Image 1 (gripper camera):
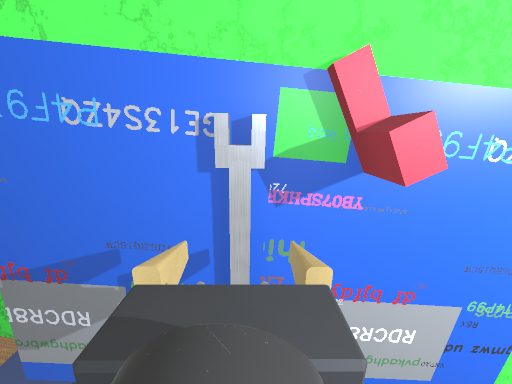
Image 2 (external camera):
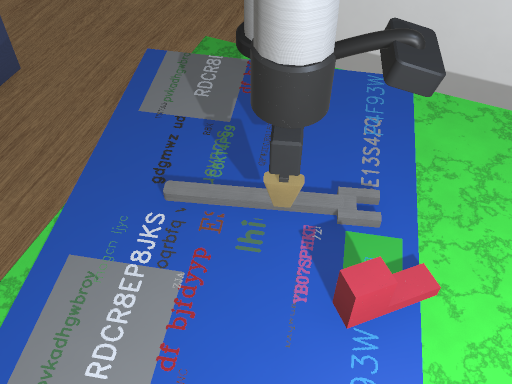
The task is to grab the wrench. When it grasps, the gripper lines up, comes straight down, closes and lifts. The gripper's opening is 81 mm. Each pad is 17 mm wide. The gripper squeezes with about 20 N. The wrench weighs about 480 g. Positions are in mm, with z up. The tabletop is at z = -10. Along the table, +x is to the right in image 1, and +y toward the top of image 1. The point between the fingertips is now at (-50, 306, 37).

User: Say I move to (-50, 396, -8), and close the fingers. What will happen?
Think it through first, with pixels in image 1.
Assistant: Open fingertips: (194, 131) and (286, 132)
Their height above the table: 2 mm
Way in: clear.
The fingers overlap it by 9 mm from their tips.
Width at the pads: 43 mm
Once gripped, the pads press on it head-on.
Weight: about 480 g
Center of mass: (240, 229), 93 mm horizontally from the middle of where it's gripped
That's more twist than the pads can resist.
Answer: It swings in the fingers, since they grip too far from its center of mass.
